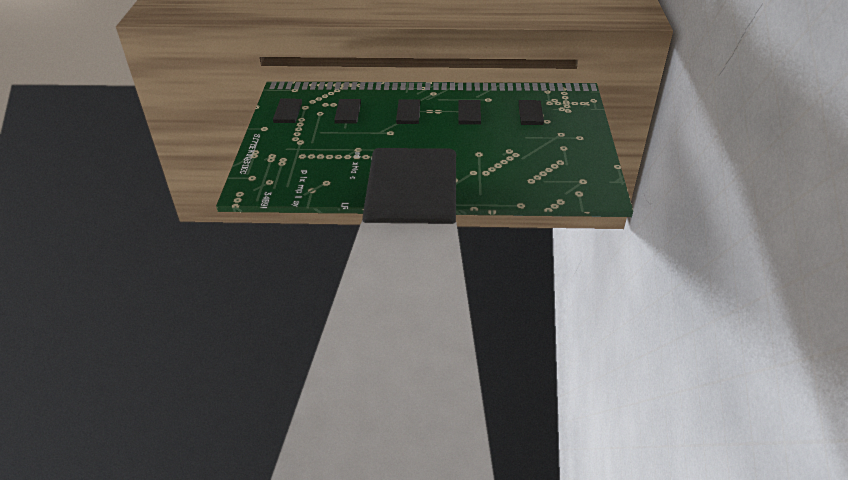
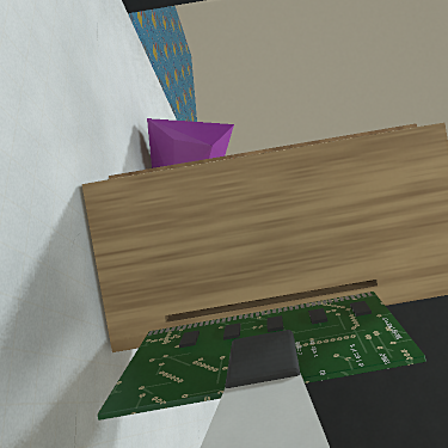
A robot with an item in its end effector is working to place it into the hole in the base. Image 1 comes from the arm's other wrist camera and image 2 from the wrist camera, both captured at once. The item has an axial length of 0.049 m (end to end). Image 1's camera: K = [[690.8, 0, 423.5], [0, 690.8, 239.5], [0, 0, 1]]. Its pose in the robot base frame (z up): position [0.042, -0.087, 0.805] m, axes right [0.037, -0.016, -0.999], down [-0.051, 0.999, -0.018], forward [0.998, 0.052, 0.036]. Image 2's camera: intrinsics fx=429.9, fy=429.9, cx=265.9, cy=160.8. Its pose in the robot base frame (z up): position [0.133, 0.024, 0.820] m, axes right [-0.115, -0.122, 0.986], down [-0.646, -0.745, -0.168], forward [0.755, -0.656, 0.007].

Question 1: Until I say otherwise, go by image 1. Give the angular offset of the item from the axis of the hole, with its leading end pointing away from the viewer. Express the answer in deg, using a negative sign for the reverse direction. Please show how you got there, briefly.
If it were straight, the item would be seen about 30° from end-on
It's seen about 30° from end-on
Its back end leans 30 - 30 = 0°
So: 0

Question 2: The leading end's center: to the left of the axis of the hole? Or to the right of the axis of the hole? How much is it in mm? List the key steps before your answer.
Leading end at [430, 84], hole at [417, 62]
Gap along the axis ≈ 10.9 mm
Pushed straight in, it lands at [431, 63]
Its miss has a component of 14.0 px to the right
Scale that way ≈ 3.88 px/mm
Offset = 14.0 / 3.88 = 3.6 mm
So: Right, 3.6 mm
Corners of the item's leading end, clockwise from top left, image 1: [274, 80], [589, 82], [588, 88], [275, 86]
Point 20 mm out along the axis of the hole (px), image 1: [413, 104]
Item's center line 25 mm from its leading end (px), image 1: [426, 142]
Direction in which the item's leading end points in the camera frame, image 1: [0.04, -0.68, 0.74]
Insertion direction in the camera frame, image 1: [0.04, -0.68, 0.74]
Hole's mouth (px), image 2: [271, 300]
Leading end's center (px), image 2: [261, 313]
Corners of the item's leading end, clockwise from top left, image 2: [154, 330], [368, 291], [369, 296], [155, 334]
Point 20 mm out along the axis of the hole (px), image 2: [272, 321]
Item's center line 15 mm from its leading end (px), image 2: [261, 330]
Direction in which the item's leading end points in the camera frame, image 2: [-0.01, -0.02, 1.00]
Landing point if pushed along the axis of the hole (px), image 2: [261, 302]

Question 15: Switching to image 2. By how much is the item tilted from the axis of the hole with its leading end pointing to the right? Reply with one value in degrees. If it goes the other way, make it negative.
0
